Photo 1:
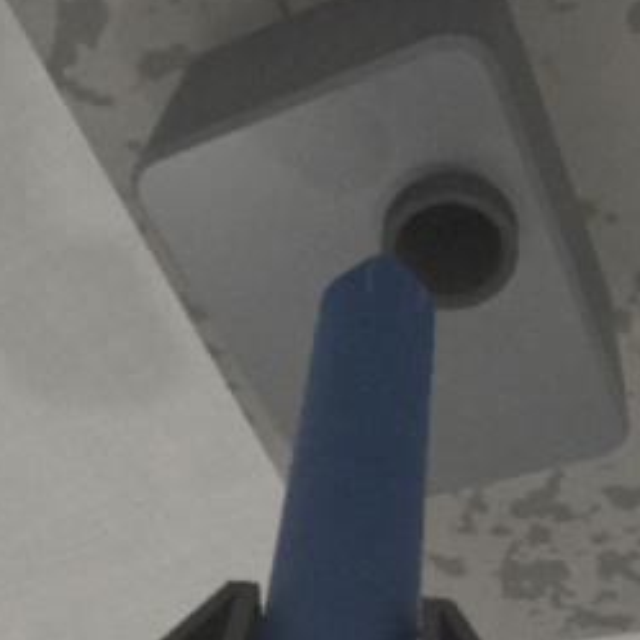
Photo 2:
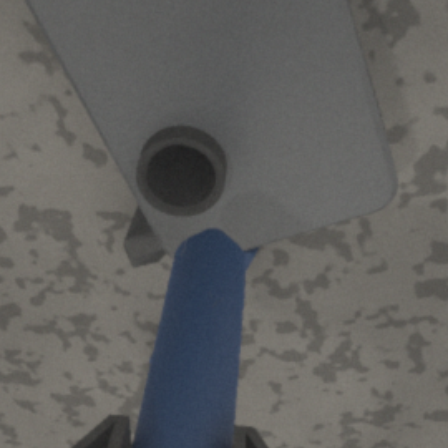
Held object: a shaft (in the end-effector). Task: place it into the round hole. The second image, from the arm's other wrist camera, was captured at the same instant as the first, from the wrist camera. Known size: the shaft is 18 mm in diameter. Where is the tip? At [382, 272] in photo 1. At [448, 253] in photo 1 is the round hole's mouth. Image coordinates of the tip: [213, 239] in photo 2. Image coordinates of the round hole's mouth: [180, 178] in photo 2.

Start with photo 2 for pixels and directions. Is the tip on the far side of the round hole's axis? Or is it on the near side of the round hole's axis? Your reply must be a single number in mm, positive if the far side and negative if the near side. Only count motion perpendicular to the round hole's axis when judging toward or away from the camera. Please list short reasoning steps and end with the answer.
Photo 2: tip at [213, 239], round hole at [180, 178]
Photo 1: tip at [382, 272], round hole at [448, 253]
Let g be the gap along the axis, d the offset away from photo 2's camera, and s the offset to the right in photo 2
s ≈ 11.4 mm
In photo 2 it looks 13.3 mm out along the axis: 0.51 g + 0.86 d - 0.05 s = 13.3
In photo 1 it looks 3.4 mm out along the axis: 0.53 g - 0.84 d - 0.12 s = 3.4
Solving: g = 17.8 mm, d = 5.6 mm
Answer: 5.6
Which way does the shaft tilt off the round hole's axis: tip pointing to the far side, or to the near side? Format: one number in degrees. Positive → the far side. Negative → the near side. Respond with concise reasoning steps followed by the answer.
Tip at [213, 239]
50 mm back along its center line: [193, 375]
If it were straight, that would be at [195, 382]
The difference has a component of 6.5 px to the near side
At about 3.4 px/mm, that's 6.5 / 3.4 = 1.9 mm
Its rear end leans asin(1.9 / 50) = 2° that way, so its tip points to the far side
Answer: 2
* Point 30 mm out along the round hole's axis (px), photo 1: [442, 357]
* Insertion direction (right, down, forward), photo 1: [0.13, -0.64, 0.76]
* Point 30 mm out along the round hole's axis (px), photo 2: [166, 242]
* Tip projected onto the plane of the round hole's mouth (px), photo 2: [218, 202]
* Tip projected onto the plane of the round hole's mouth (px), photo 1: [390, 216]
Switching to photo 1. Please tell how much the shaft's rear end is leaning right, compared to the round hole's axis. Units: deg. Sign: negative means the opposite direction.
1
